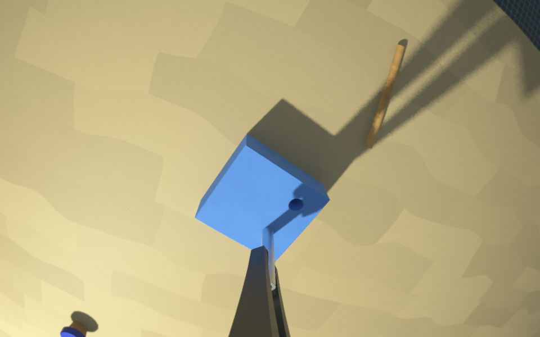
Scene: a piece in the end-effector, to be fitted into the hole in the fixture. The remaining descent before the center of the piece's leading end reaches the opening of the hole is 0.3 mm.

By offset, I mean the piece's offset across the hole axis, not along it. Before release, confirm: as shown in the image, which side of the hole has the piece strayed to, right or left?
Left
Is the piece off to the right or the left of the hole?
It's off to the left.
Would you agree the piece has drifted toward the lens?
No
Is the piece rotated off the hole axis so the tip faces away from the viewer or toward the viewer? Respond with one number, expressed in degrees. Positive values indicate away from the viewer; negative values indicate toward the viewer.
-1
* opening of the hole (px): x=296, y=205
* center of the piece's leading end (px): x=267, y=232
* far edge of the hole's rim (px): x=297, y=211
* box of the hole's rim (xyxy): [289, 198, 303, 211]
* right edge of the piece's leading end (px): x=273, y=231
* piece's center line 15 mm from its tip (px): x=267, y=246
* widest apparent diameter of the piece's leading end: 12 px
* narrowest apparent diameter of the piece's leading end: 10 px
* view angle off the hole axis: 29°
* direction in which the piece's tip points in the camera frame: [0.00, -0.37, 0.93]
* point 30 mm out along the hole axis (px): x=303, y=232
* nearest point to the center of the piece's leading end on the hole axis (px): x=296, y=205
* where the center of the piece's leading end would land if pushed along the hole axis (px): x=267, y=232
